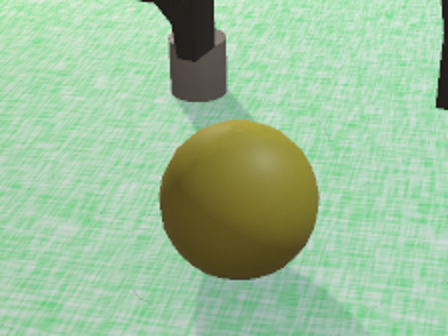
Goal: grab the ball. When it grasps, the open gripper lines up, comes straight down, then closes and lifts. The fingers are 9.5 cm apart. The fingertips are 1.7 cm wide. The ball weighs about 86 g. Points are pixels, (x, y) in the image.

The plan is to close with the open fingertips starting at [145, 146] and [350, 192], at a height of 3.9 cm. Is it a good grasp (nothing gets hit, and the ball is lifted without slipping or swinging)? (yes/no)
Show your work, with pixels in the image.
Way in: clear.
The fingers overlap it by 2.5 cm from their tips.
Width at the pads: 6.1 cm
Once gripped, the pads press on it about 20° from head-on.
Weight: about 86 g
Center of mass: [239, 200], 1.5 cm horizontally from the middle of where it's gripped
The pads can hold that.
Answer: yes
